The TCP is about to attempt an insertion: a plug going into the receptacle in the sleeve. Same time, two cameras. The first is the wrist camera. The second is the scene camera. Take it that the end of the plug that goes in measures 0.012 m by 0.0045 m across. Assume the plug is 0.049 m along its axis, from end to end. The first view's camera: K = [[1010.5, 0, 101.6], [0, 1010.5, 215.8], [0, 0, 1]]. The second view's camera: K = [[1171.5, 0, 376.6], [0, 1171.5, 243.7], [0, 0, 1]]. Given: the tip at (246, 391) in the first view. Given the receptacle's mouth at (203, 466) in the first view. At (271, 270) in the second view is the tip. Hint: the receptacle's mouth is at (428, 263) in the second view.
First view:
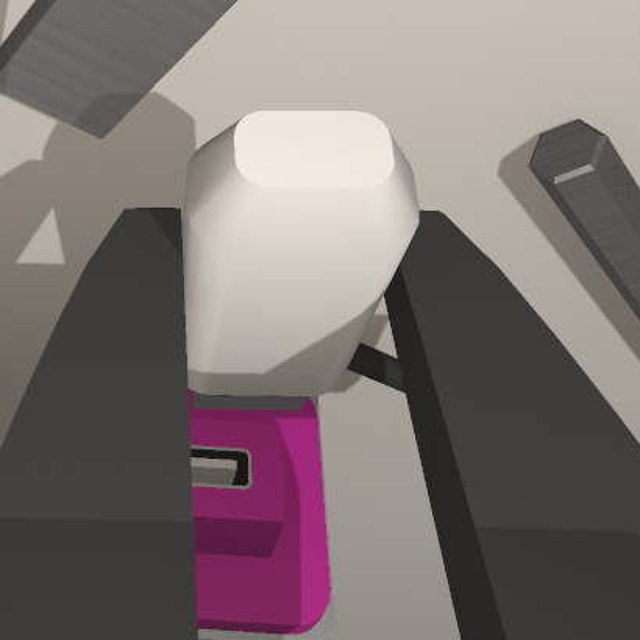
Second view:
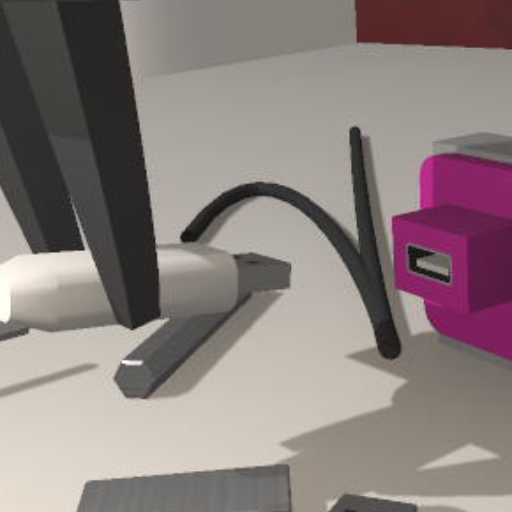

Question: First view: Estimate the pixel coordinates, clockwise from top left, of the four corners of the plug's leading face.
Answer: (192, 371), (298, 372), (301, 411), (193, 409)

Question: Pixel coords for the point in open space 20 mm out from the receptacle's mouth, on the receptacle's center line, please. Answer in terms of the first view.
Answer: (218, 400)

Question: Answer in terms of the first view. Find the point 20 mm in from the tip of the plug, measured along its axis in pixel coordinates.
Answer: (266, 318)

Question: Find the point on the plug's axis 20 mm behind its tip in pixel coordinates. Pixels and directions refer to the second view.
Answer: (170, 279)

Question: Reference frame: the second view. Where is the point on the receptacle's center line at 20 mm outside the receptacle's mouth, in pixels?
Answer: (344, 286)

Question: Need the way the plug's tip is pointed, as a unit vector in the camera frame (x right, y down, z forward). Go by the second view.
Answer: [0.78, -0.07, 0.63]

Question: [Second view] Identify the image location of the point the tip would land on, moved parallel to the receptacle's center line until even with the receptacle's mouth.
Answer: (422, 232)

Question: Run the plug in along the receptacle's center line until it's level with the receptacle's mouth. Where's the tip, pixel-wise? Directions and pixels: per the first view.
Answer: (215, 506)

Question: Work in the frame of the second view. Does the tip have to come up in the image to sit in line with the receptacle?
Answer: no

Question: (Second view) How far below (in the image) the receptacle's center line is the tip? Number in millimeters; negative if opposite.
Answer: -6

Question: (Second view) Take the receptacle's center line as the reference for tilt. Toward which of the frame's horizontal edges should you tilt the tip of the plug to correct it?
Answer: Toward the top edge

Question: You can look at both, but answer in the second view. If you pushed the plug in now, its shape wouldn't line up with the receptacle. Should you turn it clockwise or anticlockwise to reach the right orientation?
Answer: Turn it clockwise.

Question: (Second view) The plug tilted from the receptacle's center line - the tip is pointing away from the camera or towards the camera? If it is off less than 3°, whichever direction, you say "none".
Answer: away

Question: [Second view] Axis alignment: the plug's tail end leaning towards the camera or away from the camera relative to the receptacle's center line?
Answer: towards

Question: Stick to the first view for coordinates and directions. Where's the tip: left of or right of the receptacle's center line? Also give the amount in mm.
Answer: 3 mm right

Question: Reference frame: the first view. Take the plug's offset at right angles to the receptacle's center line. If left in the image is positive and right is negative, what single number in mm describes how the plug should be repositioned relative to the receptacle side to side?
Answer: +3 mm
